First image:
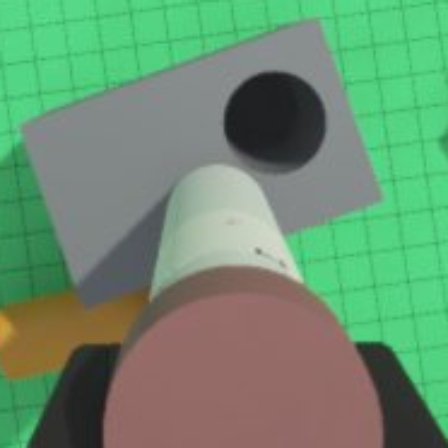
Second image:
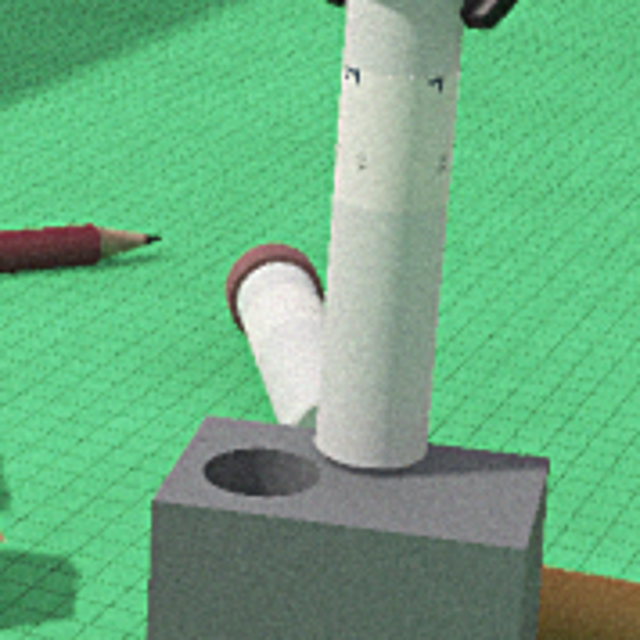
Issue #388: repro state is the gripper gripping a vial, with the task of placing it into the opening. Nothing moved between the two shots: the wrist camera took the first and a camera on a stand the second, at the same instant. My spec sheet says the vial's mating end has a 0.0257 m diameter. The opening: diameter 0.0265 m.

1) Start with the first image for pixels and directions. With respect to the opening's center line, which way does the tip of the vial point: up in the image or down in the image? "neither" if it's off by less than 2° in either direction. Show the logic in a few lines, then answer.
Tip at (217, 215)
50 mm back along its center line: (223, 265)
If it were straight, that would be at (228, 265)
The difference has a component of 0.2 px down in the image
At about 5.18 px/mm, that's 0.2 / 5.18 = 0.0 mm
Its tail end leans asin(0.0 / 50) = 0° that way
Answer: neither
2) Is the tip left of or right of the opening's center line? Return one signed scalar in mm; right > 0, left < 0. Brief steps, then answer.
Tip at (217, 215), opening at (275, 122)
Gap along the axis ≈ 1.6 mm
Pushed straight in, it lands at (217, 214)
Its miss has a component of 57.9 px left
Scale that way ≈ 3.92 px/mm
Offset = 57.9 / 3.92 = 14.8 mm
Answer: -14.8
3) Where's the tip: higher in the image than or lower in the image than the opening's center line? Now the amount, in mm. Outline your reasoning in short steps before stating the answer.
Tip at (217, 215), opening at (275, 122)
Gap along the axis ≈ 1.6 mm
Pushed straight in, it lands at (217, 214)
Its miss has a component of 91.4 px down in the image
Scale that way ≈ 3.95 px/mm
Offset = 91.4 / 3.95 = 23.1 mm
Answer: 23.1 mm lower
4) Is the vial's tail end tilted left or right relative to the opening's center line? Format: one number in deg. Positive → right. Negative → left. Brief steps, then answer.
Tip at (217, 215)
50 mm back along its center line: (223, 265)
If it were straight, that would be at (228, 265)
The difference has a component of 5.0 px left
At about 5.12 px/mm, that's 5.0 / 5.12 = 1.0 mm
Its tail end leans asin(1.0 / 50) = 1° that way, so its tip points right
Answer: -1
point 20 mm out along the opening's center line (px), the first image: (284, 130)
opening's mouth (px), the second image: (261, 472)
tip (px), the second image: (370, 448)
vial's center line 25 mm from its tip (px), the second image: (379, 346)
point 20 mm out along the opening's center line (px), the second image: (266, 388)
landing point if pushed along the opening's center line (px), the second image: (370, 455)
